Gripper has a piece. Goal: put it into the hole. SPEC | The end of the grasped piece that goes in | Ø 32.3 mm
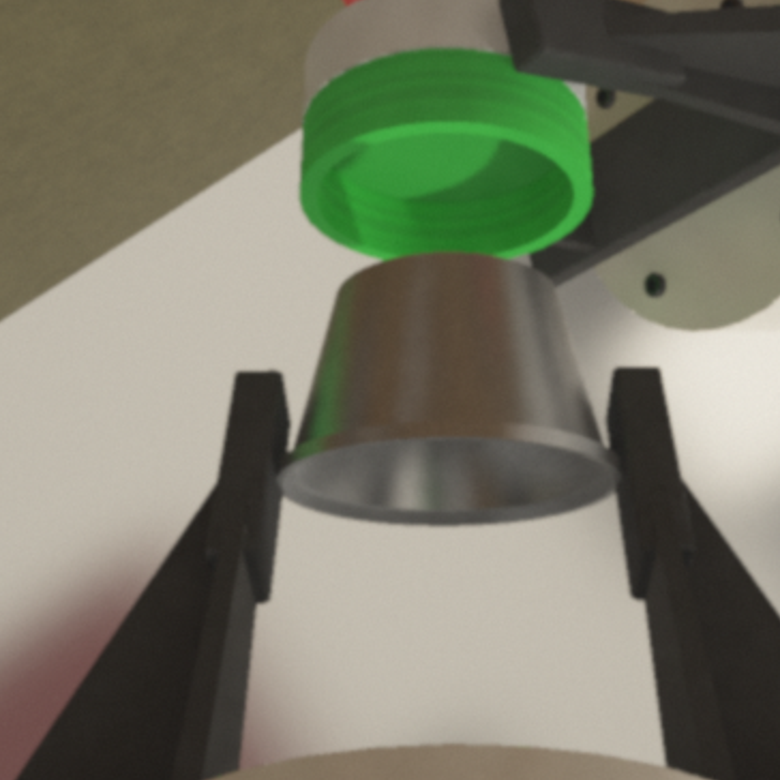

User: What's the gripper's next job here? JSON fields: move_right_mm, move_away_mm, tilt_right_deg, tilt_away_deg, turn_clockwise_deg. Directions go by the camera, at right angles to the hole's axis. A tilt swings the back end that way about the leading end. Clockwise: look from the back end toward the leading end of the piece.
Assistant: {"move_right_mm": 0.0, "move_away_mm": 0.0, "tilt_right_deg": 0, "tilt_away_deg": 0, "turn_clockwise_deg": 0}

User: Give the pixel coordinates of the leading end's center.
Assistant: x=446, y=301

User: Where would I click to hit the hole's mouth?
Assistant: x=445, y=202

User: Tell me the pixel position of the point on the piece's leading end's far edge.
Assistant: x=447, y=342

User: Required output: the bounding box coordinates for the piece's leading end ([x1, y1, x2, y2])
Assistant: [336, 252, 557, 342]

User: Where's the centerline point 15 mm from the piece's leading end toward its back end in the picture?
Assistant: x=447, y=399

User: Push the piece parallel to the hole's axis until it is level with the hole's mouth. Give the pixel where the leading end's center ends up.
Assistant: x=445, y=202

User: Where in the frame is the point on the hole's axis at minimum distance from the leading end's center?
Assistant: x=446, y=301

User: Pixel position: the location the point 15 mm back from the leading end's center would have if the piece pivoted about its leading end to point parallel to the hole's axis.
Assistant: x=447, y=399
